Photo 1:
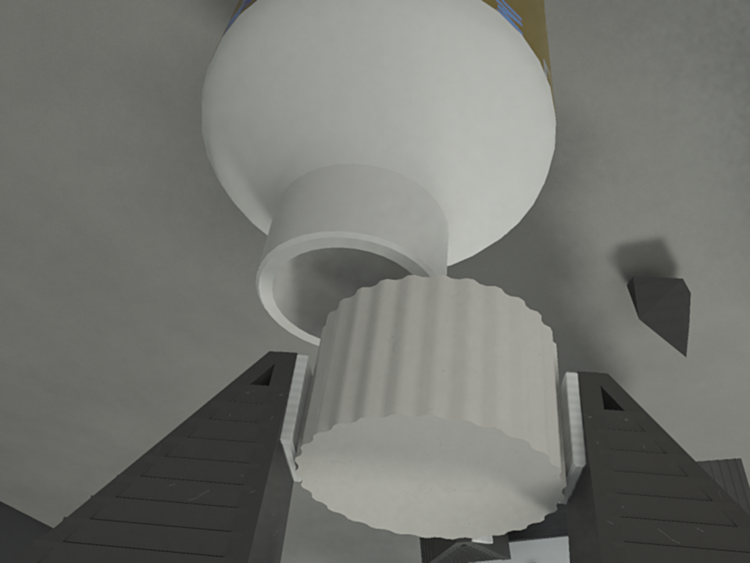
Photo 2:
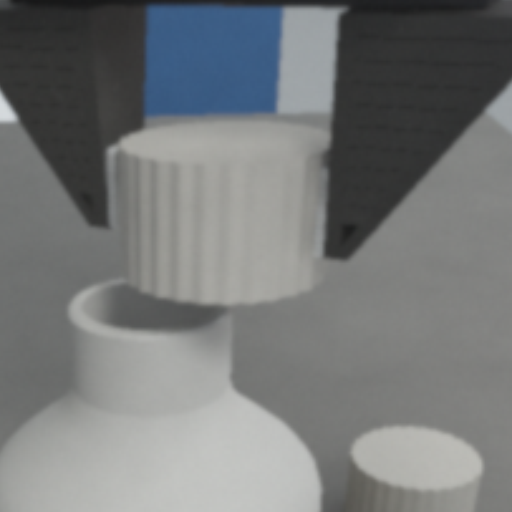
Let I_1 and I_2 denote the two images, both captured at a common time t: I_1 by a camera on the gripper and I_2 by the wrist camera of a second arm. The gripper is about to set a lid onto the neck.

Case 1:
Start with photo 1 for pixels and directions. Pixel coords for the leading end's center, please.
(436, 353)
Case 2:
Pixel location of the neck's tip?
(349, 301)
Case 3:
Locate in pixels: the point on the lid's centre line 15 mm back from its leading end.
(431, 424)
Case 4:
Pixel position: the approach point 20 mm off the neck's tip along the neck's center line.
(334, 388)
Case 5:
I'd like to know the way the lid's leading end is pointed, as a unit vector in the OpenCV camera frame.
[0.11, -0.74, 0.66]
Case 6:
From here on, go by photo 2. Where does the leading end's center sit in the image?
(222, 269)
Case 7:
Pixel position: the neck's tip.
(149, 303)
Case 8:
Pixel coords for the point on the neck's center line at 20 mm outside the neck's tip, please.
(148, 215)
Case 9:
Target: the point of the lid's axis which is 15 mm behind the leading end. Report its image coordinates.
(224, 197)
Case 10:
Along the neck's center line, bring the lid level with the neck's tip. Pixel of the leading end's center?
(220, 316)
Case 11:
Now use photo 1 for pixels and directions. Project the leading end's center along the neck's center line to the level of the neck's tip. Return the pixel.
(439, 308)
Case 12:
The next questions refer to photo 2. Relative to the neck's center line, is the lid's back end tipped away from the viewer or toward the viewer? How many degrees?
1 deg away
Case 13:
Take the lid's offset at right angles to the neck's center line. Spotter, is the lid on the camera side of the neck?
Yes
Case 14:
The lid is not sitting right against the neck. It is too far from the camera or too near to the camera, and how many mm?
Too near to the camera, by 8.0 mm.
